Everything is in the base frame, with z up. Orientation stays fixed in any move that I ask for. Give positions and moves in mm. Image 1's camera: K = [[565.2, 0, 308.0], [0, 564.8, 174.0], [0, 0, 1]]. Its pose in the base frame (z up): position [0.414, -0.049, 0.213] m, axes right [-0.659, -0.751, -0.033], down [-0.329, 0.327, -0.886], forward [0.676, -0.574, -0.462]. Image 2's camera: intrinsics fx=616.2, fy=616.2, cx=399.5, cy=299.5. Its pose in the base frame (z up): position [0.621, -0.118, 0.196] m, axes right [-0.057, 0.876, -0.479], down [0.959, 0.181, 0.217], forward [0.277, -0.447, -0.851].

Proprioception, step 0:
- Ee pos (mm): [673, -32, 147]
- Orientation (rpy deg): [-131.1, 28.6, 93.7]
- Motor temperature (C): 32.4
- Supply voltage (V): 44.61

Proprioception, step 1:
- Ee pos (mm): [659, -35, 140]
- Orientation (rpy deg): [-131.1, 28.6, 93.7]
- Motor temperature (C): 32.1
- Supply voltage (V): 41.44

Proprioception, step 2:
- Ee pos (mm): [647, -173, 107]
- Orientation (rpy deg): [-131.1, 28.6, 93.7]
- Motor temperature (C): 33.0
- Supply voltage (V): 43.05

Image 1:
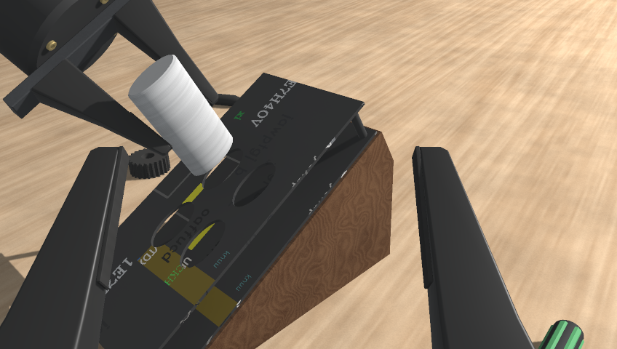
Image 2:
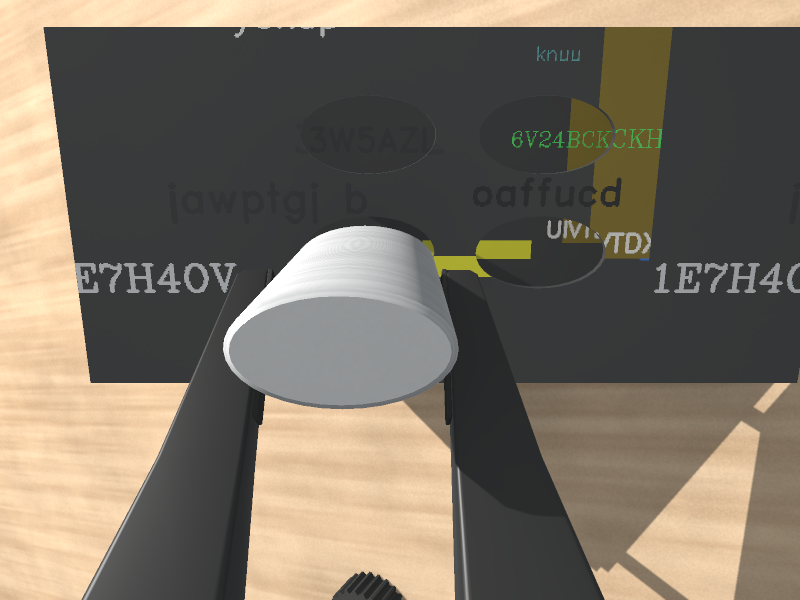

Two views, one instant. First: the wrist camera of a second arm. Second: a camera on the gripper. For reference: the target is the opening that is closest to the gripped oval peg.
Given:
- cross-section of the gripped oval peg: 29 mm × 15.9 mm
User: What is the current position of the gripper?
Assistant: [647, -173, 107]

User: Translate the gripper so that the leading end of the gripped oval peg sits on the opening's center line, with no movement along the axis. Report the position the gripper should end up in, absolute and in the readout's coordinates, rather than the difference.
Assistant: [647, -173, 107]

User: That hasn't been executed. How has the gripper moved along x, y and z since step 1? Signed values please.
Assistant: [-12, -138, -33]
